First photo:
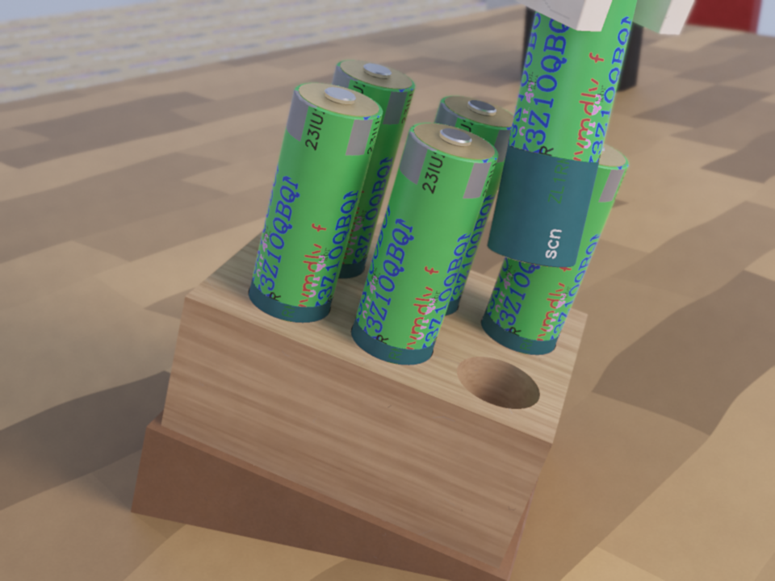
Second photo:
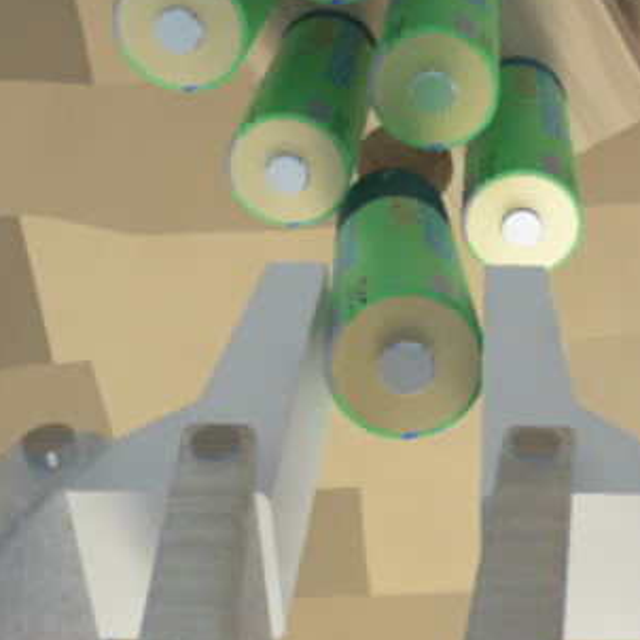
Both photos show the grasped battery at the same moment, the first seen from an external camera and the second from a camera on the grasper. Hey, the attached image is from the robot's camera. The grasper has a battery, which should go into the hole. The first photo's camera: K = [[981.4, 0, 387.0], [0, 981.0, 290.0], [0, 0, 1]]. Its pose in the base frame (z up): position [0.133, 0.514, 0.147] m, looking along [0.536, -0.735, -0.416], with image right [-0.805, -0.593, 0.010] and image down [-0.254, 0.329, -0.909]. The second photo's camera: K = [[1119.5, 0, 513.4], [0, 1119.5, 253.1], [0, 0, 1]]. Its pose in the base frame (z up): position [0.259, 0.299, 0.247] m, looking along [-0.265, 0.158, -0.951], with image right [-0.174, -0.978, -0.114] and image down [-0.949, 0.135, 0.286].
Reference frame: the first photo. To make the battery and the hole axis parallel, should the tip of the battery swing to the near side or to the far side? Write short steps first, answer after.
If it were straight, the battery would be seen about 67° from end-on
It's seen about 79° from end-on
Its back end leans 79 - 67 = 12° to the far side, so its tip points to the near side
Answer: far side
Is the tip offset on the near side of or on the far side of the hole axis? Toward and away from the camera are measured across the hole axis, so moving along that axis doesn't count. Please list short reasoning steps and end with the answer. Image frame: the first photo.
The first photo: tip at (530, 255), hole at (498, 382)
The second photo: tip at (392, 221), hole at (404, 166)
Let g be the gap along the axis, d the offset away from the first photo's camera, and s the offset to the right in the first photo
s ≈ -3.0 mm
In the first photo it looks 26.3 mm out along the axis: 0.86 g + 0.51 d = 26.3
In the second photo it looks 9.3 mm out along the axis: 0.43 g - 0.61 d + 0.67 s = 9.3
Solving: g = 29.3 mm, d = 2.1 mm
Answer: far side
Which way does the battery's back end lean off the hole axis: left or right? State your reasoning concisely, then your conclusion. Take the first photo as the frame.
Tip at (530, 255)
30 mm back along its center line: (563, 108)
If it were straight, that would be at (581, 119)
The difference has a component of 21.7 px left
At about 5.22 px/mm, that's 21.7 / 5.22 = 4.2 mm
Its back end leans asin(4.2 / 30) = 8° that way, so its tip points right
Answer: left
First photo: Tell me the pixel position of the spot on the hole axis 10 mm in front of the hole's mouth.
(513, 343)
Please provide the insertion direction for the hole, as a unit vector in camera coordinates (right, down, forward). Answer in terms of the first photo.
[-0.25, 0.85, 0.47]
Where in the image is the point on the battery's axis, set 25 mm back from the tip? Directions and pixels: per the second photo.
(396, 263)
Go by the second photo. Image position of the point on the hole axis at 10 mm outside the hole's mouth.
(400, 189)
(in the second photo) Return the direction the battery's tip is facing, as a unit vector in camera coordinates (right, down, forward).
[-0.13, -0.28, 0.95]
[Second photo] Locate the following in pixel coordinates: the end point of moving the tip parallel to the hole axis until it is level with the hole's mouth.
(404, 148)
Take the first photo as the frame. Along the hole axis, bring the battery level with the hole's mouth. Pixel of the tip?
(487, 372)
